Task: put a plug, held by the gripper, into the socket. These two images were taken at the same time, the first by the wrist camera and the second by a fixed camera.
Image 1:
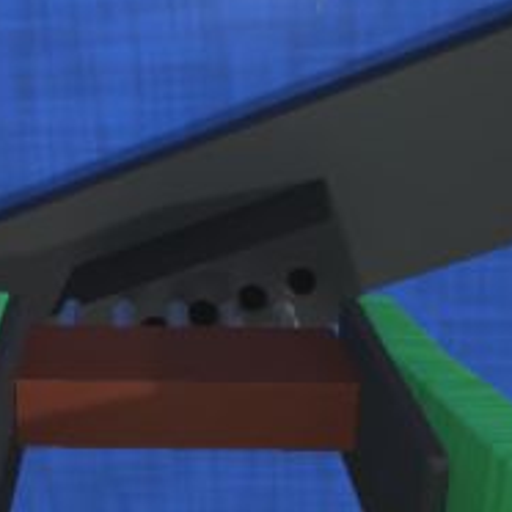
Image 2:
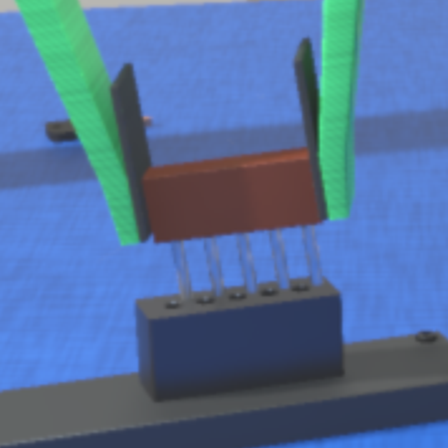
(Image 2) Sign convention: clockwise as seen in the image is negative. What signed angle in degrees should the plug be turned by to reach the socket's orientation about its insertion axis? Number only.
24

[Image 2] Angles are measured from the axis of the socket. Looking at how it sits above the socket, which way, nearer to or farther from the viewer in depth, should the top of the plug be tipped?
Away from the viewer

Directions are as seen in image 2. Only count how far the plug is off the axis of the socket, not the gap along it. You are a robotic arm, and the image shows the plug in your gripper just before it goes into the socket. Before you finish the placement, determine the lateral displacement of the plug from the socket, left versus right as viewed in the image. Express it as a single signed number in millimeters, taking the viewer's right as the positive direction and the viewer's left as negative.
+3.6 mm

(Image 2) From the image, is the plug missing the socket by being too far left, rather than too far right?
No

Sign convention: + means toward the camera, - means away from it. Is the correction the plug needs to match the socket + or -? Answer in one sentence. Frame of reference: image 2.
The correction is -.

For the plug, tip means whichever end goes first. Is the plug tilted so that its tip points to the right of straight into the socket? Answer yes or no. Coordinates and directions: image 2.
yes
